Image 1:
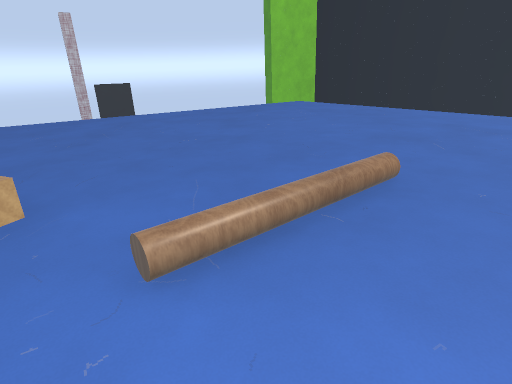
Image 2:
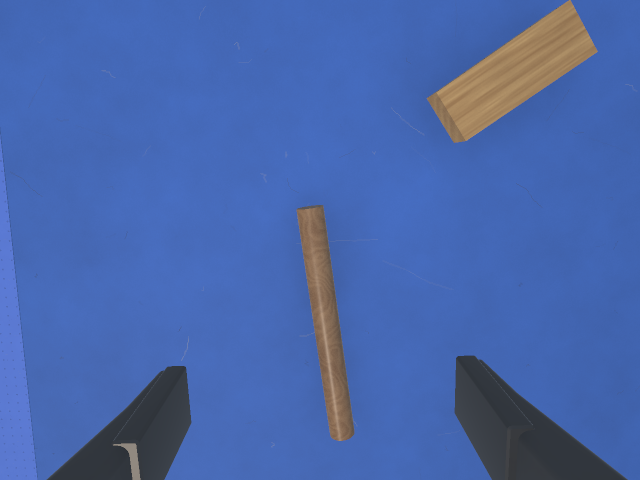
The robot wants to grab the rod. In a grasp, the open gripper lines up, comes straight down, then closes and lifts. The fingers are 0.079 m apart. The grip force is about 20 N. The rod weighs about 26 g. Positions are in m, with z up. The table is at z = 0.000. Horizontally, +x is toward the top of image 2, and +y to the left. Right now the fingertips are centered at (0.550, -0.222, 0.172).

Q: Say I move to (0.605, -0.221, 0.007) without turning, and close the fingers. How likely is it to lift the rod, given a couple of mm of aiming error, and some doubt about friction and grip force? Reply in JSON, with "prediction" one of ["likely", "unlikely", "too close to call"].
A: {"prediction": "unlikely"}

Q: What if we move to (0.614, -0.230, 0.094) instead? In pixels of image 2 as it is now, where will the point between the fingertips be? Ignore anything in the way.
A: (338, 168)

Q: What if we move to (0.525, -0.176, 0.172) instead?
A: (172, 465)

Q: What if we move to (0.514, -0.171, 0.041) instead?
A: (236, 333)
